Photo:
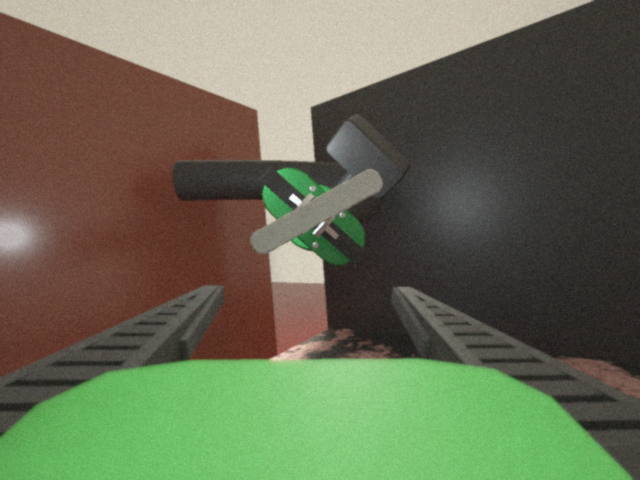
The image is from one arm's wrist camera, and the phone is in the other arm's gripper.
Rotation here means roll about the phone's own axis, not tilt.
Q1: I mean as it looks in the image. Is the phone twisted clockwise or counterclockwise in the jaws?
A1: clockwise
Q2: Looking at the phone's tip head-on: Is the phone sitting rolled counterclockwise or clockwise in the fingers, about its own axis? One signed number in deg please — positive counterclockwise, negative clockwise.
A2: -19
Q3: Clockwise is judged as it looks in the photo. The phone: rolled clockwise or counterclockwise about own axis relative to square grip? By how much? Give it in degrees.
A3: clockwise, 19°
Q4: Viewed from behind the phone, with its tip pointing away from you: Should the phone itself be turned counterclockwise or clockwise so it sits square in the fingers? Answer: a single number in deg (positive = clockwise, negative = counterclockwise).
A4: 19
